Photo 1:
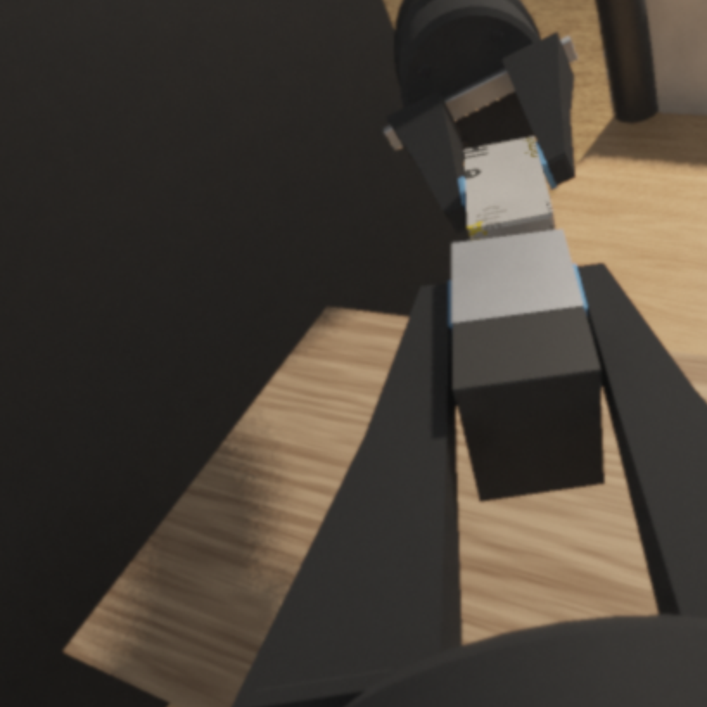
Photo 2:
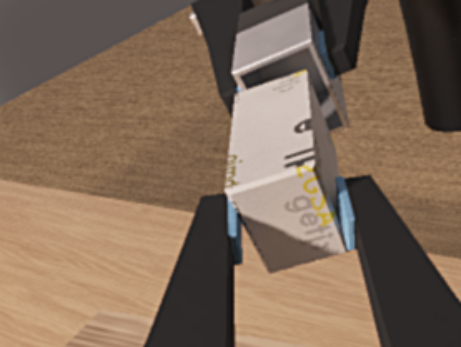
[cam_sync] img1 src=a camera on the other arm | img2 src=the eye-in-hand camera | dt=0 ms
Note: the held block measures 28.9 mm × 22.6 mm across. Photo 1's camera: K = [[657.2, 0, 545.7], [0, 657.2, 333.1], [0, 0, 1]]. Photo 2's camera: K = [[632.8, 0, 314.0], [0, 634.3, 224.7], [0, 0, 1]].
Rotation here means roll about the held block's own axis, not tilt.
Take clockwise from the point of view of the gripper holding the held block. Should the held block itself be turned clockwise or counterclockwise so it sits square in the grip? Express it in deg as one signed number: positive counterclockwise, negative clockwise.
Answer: -14

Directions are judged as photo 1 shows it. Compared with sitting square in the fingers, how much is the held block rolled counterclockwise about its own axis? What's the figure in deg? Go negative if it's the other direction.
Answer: -14

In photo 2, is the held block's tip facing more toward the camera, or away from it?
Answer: away
